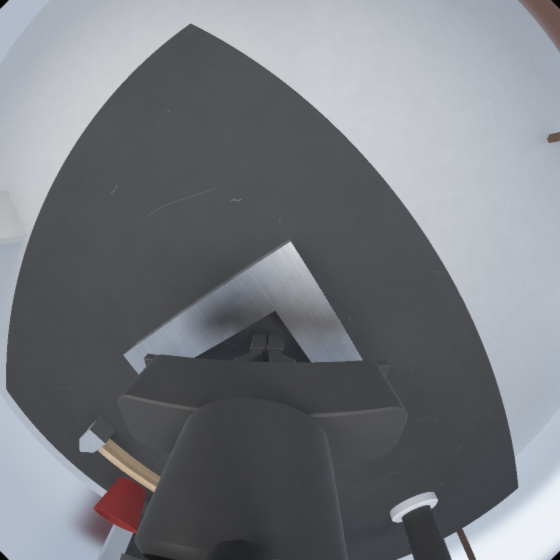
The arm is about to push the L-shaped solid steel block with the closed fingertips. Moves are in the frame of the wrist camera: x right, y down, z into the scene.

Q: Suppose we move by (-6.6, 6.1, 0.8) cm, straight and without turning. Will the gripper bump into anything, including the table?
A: No.

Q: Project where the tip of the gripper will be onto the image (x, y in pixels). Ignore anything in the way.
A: (190, 406)

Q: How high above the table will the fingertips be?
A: 2.3 cm

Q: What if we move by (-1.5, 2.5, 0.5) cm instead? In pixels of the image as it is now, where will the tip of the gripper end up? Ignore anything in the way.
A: (248, 372)
